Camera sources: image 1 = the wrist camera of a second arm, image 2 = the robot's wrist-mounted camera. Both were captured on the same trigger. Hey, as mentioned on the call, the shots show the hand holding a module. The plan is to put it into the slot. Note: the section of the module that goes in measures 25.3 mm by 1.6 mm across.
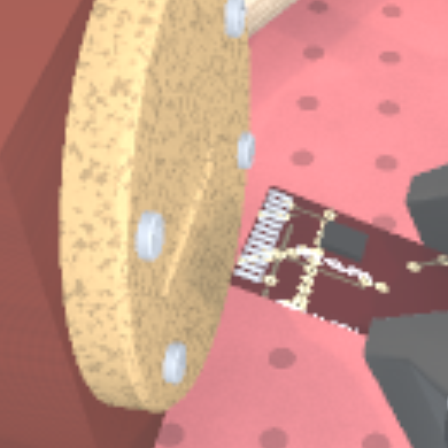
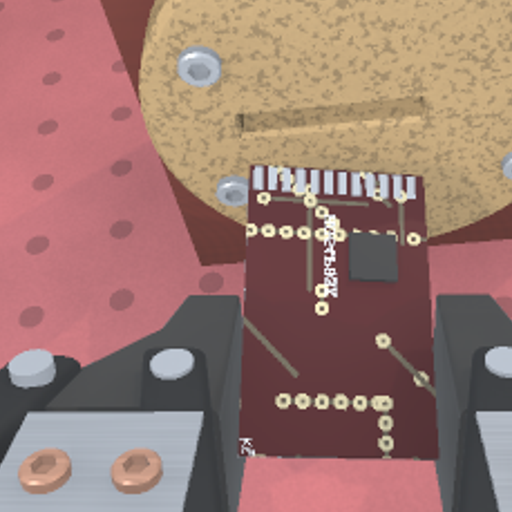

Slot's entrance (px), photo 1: (189, 212)
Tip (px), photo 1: (250, 231)
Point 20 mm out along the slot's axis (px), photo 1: (324, 232)
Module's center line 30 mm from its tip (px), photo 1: (438, 304)
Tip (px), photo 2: (337, 171)
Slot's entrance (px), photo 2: (332, 118)
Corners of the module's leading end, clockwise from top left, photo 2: (249, 163), (423, 175), (420, 179), (249, 168)
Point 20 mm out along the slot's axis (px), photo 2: (339, 223)
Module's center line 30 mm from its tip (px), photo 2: (339, 380)
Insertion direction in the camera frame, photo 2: [-0.04, -0.79, 0.62]
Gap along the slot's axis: 9.0 mm
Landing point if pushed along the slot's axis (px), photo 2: (333, 127)
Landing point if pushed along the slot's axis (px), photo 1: (191, 222)

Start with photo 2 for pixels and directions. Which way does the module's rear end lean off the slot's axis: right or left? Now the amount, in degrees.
Left, 3 degrees

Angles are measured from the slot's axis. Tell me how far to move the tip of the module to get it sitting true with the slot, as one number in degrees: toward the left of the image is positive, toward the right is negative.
3°

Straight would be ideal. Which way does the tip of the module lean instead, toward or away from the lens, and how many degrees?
Toward the lens, 15°

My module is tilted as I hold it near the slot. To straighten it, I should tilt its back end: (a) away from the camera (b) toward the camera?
b

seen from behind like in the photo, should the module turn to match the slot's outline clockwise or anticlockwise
anticlockwise

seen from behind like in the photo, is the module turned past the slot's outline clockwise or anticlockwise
clockwise

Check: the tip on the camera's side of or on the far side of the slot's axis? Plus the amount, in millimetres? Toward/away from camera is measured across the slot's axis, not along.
Far side, 2.0 mm

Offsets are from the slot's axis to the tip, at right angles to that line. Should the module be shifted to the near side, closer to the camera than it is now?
Yes

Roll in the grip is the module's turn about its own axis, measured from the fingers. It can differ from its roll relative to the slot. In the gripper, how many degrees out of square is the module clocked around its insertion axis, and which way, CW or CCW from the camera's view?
10° CW

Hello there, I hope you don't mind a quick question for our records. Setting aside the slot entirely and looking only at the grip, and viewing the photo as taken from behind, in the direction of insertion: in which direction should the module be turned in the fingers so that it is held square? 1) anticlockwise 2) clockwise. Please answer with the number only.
1
